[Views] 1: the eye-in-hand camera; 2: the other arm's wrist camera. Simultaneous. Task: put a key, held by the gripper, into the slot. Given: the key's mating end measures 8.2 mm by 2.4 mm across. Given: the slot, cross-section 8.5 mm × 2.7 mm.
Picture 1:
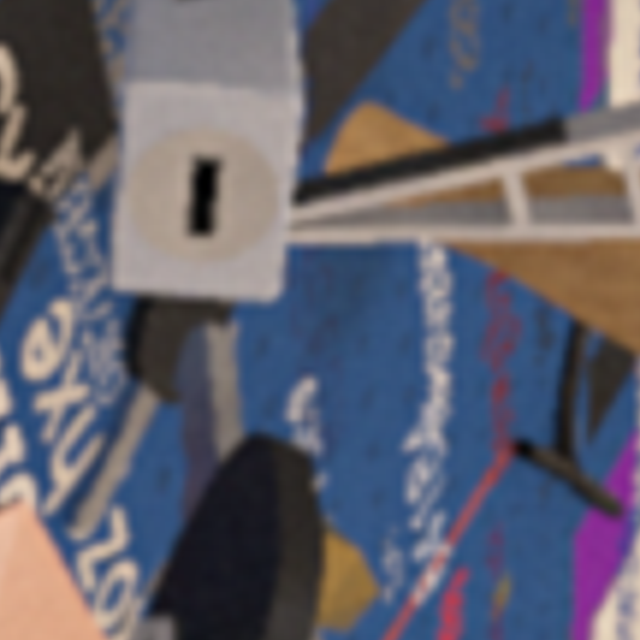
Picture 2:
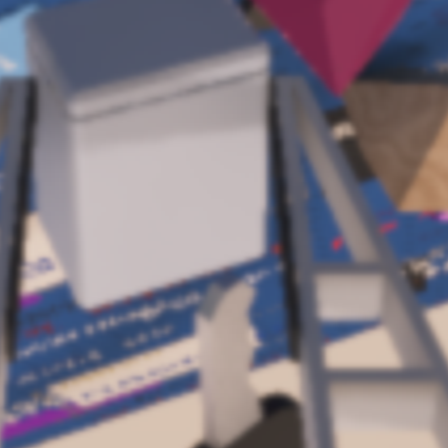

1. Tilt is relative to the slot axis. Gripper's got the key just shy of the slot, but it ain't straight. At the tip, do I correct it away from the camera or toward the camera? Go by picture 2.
Toward
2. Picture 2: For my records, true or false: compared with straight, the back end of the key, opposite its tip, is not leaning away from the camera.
True
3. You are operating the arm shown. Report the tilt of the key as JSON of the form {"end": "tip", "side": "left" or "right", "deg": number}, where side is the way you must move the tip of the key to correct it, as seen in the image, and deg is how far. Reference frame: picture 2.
{"end": "tip", "side": "right", "deg": 2.4}
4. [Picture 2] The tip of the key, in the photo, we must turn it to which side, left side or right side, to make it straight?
right
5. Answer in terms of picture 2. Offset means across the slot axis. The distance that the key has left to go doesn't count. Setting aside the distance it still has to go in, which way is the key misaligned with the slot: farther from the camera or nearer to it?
Farther
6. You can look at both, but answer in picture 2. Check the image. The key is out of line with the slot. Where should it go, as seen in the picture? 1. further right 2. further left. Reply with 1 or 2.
2
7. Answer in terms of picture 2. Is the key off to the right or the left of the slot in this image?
The right
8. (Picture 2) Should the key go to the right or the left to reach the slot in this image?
The left
